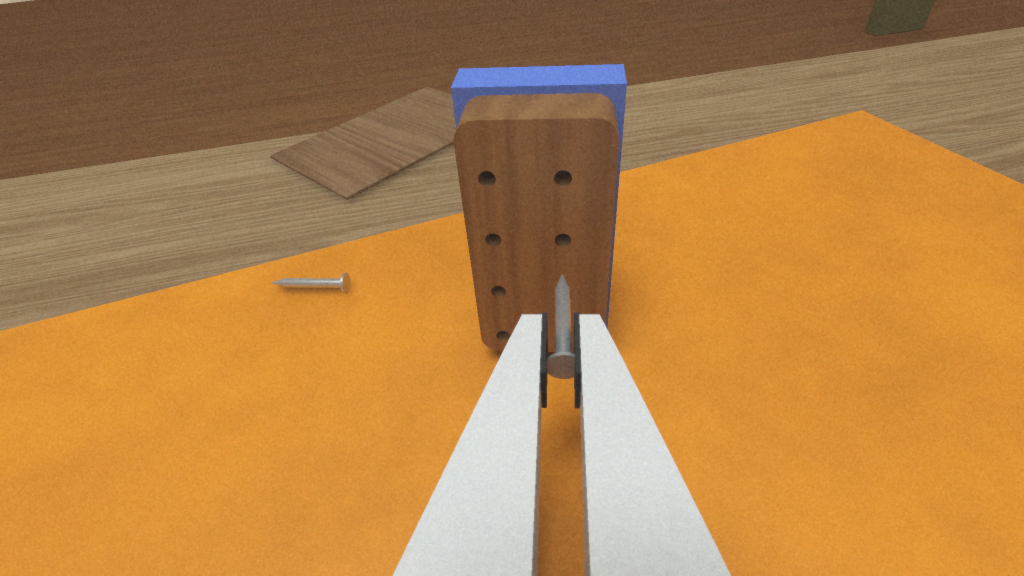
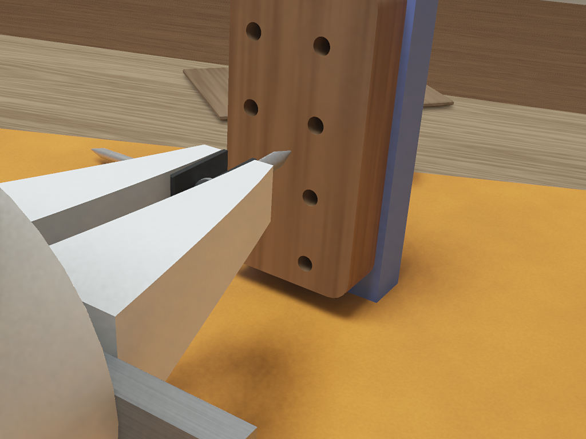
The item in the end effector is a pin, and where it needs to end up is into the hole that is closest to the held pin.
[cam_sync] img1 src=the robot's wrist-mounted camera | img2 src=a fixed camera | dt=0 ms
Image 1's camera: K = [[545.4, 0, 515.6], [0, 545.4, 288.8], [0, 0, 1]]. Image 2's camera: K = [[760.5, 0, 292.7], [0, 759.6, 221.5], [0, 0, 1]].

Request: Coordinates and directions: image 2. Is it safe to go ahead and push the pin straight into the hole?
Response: Not yet. Shift the pin 3.1 mm toward the top of the picture and 2.2 mm toward the viewer. Then slide it straight in.
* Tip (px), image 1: (562, 275)
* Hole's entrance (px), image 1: (562, 240)
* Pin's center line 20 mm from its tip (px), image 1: (563, 326)
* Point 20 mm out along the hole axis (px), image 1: (561, 284)
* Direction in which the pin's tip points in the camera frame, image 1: [0.05, -0.68, 0.73]
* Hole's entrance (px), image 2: (315, 125)
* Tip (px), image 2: (290, 151)
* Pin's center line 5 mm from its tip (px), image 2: (279, 157)
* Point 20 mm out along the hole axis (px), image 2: (272, 146)
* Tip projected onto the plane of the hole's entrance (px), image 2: (314, 139)
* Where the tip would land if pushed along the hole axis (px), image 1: (562, 250)
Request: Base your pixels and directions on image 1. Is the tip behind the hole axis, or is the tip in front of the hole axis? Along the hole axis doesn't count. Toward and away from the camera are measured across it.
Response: Behind
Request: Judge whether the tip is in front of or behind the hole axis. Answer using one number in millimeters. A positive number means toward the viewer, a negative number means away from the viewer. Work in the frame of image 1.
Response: -3.8
